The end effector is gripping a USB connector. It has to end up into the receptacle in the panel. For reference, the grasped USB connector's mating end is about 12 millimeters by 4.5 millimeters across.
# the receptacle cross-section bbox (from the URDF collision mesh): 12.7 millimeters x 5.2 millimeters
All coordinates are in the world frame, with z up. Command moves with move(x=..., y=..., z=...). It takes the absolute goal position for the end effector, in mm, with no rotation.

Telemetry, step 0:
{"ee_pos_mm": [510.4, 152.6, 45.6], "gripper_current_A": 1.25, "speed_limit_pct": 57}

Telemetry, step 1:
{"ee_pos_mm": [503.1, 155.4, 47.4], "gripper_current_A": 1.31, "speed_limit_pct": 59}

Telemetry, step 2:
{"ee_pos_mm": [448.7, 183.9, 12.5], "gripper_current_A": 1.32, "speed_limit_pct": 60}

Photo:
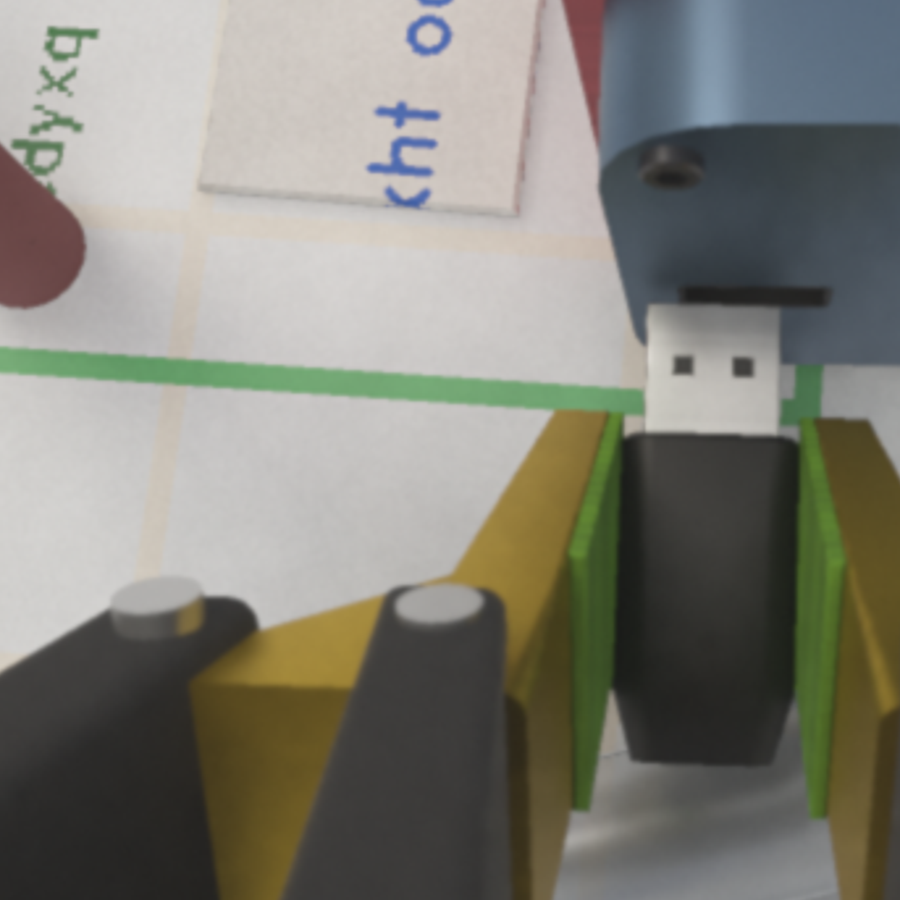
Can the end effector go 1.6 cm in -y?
move(x=448.7, y=167.9, z=12.5)

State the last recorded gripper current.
1.32 A

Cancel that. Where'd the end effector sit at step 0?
[510.4, 152.6, 45.6]
